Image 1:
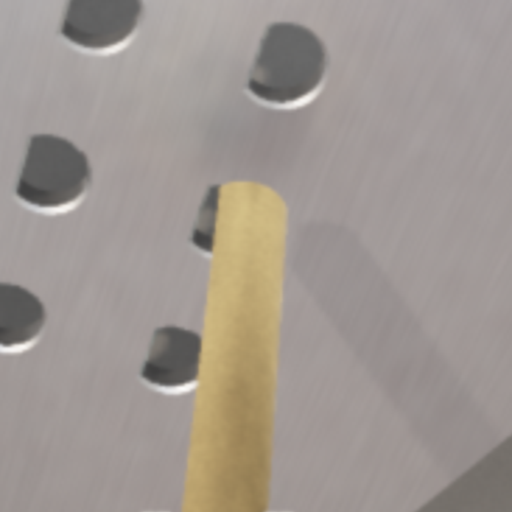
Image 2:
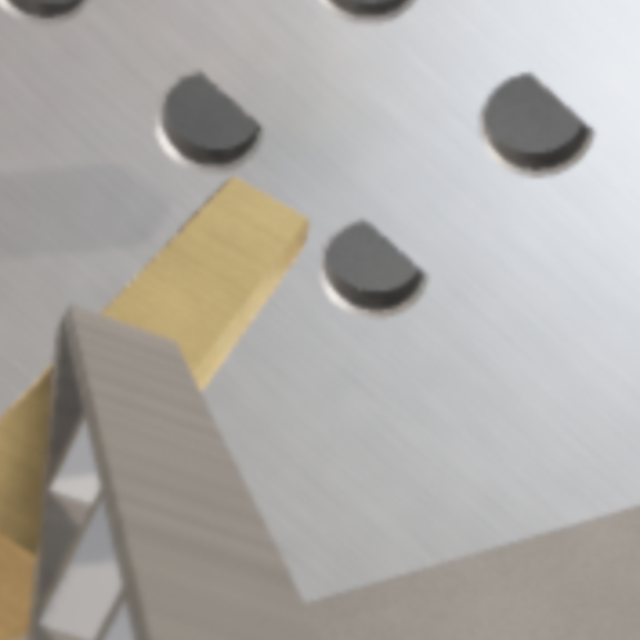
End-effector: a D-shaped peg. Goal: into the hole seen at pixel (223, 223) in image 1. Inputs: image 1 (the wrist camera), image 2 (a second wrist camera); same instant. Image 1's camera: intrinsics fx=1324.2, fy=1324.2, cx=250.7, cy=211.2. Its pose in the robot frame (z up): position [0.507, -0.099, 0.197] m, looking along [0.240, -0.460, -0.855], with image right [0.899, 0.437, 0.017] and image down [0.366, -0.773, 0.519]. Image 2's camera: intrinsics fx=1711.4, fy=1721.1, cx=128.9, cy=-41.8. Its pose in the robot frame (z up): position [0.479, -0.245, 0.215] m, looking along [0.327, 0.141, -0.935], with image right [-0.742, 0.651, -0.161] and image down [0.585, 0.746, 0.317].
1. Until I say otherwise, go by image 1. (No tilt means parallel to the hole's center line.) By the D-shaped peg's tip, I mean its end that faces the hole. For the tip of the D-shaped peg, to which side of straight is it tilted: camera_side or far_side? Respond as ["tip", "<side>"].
["tip", "camera_side"]
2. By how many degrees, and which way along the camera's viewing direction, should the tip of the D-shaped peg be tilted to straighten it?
12° away from the camera
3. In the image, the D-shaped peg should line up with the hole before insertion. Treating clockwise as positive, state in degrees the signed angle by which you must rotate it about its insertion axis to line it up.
+19°
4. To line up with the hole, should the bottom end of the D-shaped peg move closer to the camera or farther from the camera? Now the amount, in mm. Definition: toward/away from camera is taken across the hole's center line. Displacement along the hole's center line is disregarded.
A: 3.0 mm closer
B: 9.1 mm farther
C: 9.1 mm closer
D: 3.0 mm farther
B
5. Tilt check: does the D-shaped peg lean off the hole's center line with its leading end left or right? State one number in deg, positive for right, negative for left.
5
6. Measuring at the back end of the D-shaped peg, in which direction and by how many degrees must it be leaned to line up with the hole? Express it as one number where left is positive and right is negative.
-5°
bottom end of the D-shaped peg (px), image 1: [245, 212]
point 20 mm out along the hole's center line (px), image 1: [222, 298]
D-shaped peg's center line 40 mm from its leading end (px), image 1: [222, 444]
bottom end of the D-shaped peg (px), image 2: [258, 221]
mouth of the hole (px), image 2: [209, 122]
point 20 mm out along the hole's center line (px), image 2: [188, 196]
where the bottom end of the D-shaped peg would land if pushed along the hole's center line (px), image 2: [267, 175]
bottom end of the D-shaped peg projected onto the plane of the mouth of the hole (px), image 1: [244, 170]
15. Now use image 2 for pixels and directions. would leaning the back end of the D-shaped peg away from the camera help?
yes
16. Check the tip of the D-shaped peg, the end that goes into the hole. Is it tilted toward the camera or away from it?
Away from it
